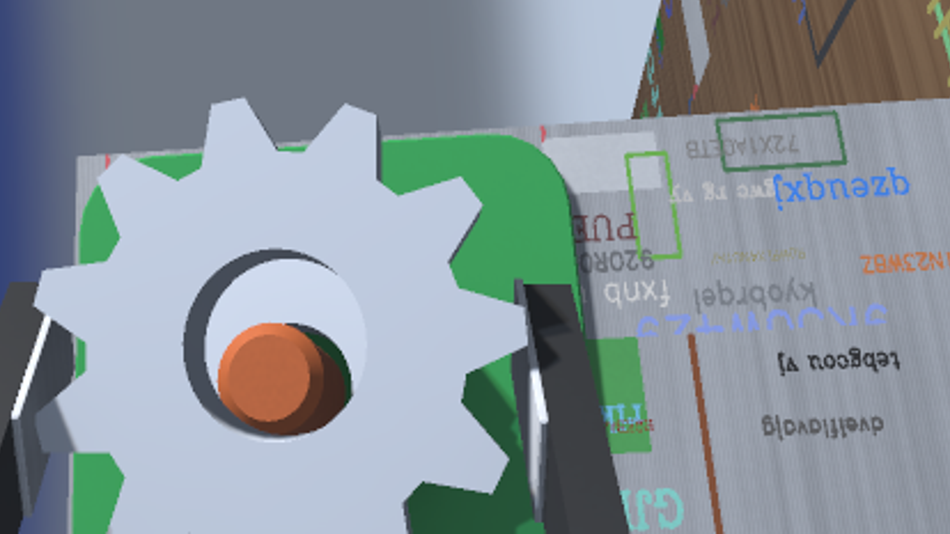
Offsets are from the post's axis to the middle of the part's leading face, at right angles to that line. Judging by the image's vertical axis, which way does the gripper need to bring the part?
Down
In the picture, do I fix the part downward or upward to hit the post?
Fix it downward in the picture.
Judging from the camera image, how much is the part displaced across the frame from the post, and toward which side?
6.2 mm toward the right
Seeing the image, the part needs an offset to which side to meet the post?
The left
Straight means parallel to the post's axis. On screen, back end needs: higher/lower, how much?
Higher, 4°
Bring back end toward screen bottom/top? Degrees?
Toward screen top, 4°
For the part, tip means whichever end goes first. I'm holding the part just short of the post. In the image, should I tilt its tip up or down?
Down
